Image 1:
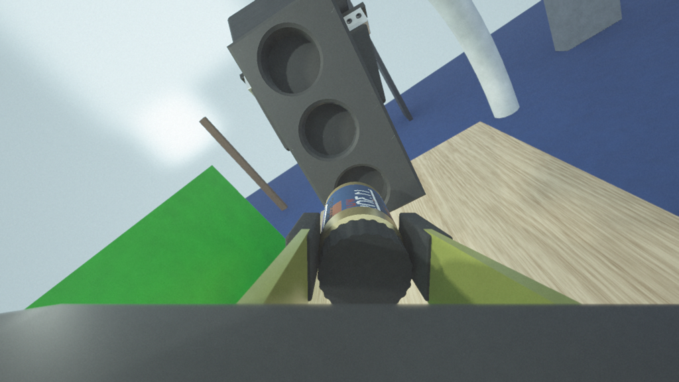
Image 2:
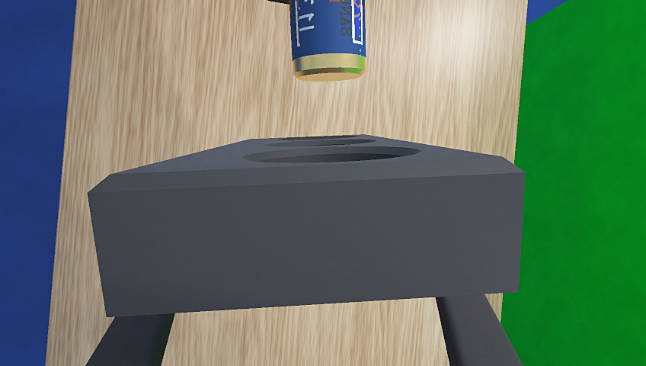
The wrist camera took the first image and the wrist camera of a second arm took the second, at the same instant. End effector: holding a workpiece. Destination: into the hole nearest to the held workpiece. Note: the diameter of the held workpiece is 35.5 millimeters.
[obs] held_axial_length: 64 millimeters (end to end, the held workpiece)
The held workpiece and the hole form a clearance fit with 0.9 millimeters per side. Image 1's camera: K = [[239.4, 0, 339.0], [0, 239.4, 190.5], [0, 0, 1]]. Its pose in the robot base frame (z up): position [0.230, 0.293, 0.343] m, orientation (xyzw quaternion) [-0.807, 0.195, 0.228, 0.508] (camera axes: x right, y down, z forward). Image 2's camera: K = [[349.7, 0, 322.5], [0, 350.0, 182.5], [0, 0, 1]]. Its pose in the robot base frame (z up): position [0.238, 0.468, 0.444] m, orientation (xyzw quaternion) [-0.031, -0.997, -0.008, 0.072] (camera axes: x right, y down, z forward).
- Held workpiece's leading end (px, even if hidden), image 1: (354, 209)
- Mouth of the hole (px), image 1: (362, 191)
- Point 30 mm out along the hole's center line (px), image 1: (366, 206)
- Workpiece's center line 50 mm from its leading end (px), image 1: (361, 254)
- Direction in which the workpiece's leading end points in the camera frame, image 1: [0.00, -0.30, 0.96]
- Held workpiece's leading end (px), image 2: (329, 77)
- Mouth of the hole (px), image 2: (317, 137)
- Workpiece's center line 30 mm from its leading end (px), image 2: (327, 12)
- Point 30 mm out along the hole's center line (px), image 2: (314, 76)
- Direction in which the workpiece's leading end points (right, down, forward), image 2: [0.04, 0.99, 0.17]
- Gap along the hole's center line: 29.0 mm
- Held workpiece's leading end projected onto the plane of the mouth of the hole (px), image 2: (331, 137)
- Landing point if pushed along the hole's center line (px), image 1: (351, 194)
